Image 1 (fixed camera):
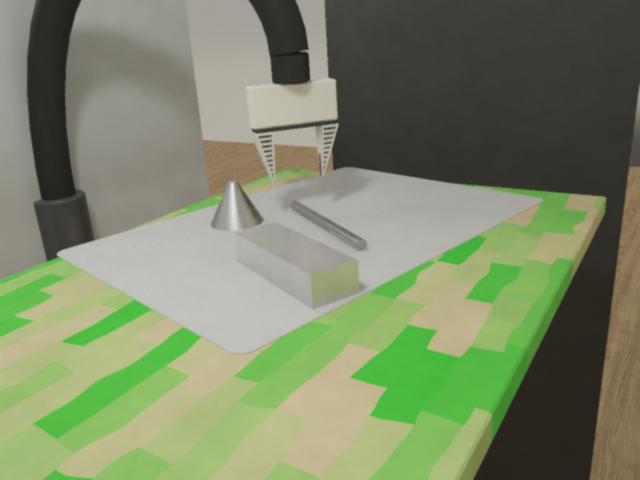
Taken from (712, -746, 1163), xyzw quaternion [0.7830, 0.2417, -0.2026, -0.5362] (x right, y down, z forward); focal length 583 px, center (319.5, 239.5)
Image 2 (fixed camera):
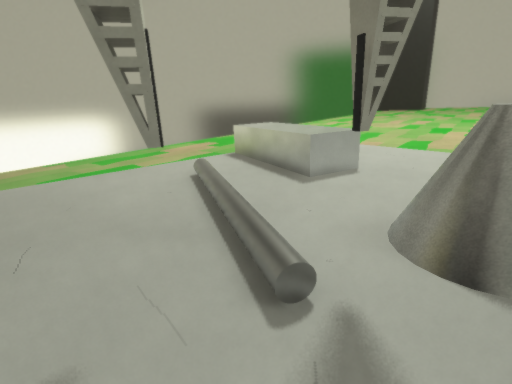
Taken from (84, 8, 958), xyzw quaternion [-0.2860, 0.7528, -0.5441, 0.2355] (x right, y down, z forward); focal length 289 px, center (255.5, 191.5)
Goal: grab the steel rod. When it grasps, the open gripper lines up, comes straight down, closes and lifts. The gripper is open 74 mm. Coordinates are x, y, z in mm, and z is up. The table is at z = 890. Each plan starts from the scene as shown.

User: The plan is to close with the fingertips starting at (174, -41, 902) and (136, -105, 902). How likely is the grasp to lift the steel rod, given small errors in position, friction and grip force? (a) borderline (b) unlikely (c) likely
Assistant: b

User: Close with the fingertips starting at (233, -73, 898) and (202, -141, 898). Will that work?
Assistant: Yes
